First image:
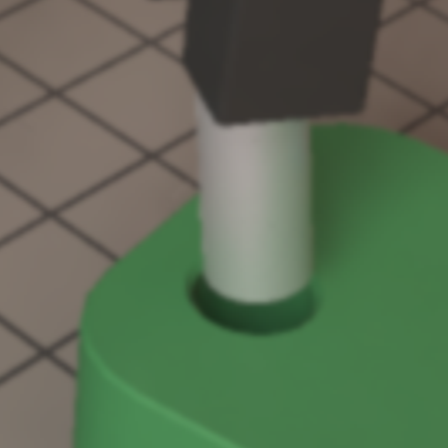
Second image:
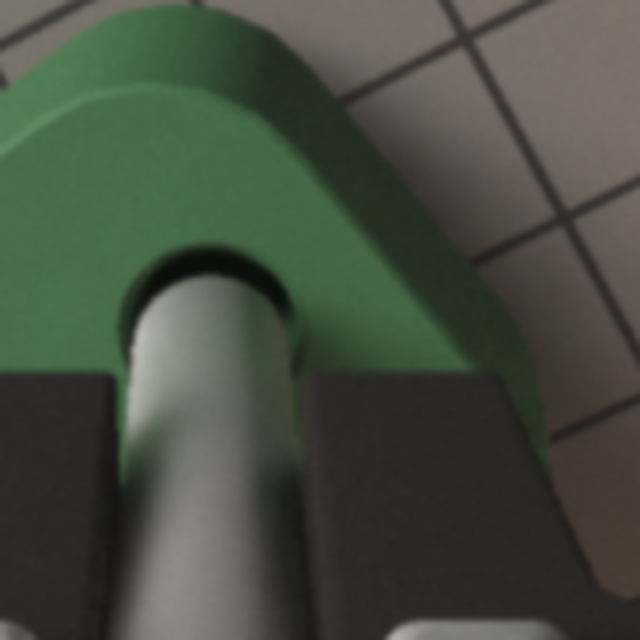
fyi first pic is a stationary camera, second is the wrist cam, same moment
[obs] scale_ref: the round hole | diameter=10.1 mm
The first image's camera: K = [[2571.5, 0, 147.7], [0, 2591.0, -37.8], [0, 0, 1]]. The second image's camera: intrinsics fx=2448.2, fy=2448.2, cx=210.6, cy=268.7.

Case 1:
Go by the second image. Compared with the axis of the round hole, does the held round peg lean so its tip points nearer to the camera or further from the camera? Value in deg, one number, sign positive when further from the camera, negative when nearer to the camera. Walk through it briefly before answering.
If it were straight, the held round peg would be seen about 24° from end-on
It's seen about 18° from end-on
Its tail end leans 24 - 18 = 6° nearer to the camera, so its tip points further from the camera
Final answer: 6
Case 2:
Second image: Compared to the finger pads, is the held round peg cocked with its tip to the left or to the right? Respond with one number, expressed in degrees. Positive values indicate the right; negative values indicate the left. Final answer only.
0
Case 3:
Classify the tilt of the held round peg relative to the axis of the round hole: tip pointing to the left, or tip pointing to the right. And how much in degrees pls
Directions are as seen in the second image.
left, 3°
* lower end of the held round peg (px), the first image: (258, 267)
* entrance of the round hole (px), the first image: (254, 288)
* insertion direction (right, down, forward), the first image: [-0.06, 0.84, 0.54]
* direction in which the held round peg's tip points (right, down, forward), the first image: [0.05, 0.86, 0.51]
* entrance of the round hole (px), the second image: (213, 332)
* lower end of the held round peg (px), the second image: (211, 350)
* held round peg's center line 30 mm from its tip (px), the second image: (211, 549)
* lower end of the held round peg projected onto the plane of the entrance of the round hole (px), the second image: (213, 335)
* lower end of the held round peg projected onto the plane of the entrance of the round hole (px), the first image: (256, 288)
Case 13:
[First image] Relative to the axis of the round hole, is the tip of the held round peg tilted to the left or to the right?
right
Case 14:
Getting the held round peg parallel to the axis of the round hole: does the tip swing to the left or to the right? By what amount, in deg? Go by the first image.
left, 7°
